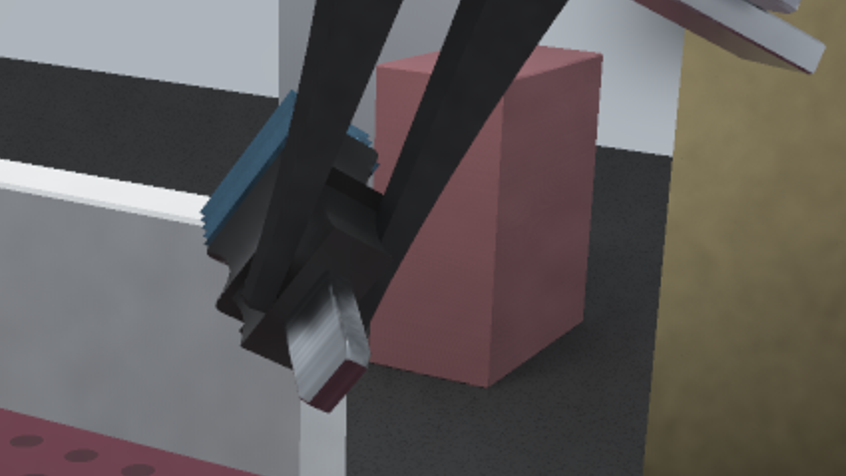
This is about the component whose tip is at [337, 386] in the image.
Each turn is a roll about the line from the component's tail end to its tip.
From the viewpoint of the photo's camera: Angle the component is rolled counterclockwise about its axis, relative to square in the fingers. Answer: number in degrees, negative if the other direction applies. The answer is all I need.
-7

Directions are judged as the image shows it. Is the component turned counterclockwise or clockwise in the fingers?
Clockwise

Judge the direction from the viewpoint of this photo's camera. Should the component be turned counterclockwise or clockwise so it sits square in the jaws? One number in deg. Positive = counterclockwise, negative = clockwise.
7
